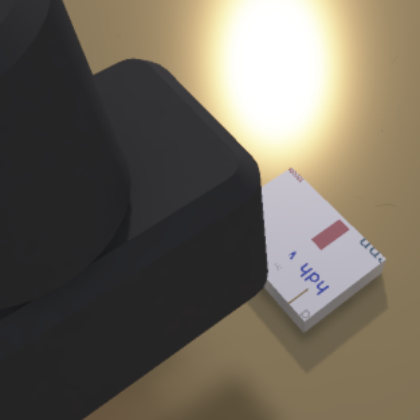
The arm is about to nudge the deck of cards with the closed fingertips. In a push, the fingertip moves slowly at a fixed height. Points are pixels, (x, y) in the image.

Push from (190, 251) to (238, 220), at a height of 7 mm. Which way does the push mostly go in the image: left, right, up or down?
right

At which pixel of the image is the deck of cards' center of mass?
(297, 245)

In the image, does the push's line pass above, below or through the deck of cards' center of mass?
Above it

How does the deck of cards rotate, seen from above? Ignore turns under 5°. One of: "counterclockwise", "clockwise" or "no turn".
clockwise
